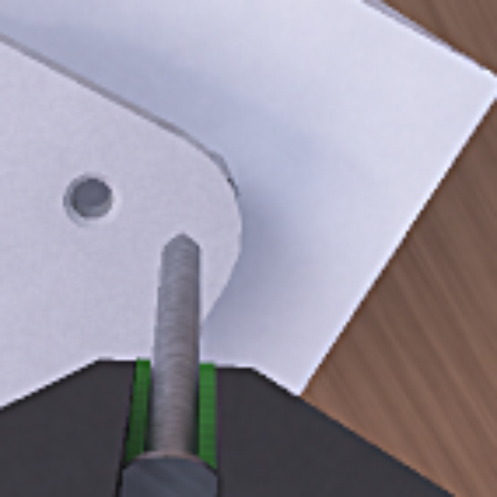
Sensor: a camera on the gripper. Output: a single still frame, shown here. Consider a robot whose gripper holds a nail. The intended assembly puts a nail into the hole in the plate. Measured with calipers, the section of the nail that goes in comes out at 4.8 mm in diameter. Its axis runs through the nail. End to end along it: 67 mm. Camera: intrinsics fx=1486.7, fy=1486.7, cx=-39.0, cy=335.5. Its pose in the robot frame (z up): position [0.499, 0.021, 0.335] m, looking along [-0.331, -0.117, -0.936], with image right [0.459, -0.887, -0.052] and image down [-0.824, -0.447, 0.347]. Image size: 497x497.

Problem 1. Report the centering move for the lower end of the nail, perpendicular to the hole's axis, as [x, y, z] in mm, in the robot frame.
[-6.1, 8.5, 0.0]
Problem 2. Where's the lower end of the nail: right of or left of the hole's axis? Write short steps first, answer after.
Leading end at (182, 235), hole at (92, 201)
Gap along the axis ≈ 20.9 mm
Pushed straight in, it lands at (169, 191)
Its miss has a component of 77.1 px right
Scale that way ≈ 7.38 px/mm
Offset = 77.1 / 7.38 = 10.4 mm
So: right
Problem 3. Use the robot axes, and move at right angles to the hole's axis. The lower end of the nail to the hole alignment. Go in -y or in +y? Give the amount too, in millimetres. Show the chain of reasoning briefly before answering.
Move right ≈ -10.4 mm, along [0.66, -0.75, 0.00]
Move away from the camera ≈ -1.0 mm, along [-0.75, -0.66, 0.00]
y: -10.4 × -0.75 + -1.0 × -0.66 = 8.5 mm
So: 8.5 mm +y
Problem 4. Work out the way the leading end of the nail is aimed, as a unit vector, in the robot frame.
[0.10, -0.06, -0.99]
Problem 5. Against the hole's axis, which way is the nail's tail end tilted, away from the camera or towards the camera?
away
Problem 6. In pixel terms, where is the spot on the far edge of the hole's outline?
(96, 221)
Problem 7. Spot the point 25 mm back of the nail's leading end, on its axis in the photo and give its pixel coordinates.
(178, 314)
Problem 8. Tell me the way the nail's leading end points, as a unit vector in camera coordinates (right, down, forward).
[0.15, -0.40, 0.90]
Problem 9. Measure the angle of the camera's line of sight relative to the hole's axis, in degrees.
15
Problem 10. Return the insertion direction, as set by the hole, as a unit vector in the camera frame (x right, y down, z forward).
[0.05, -0.35, 0.94]
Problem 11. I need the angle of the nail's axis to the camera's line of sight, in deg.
20
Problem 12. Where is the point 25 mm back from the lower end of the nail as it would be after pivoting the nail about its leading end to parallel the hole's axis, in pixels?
(203, 301)
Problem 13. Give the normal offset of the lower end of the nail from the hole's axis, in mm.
10.5
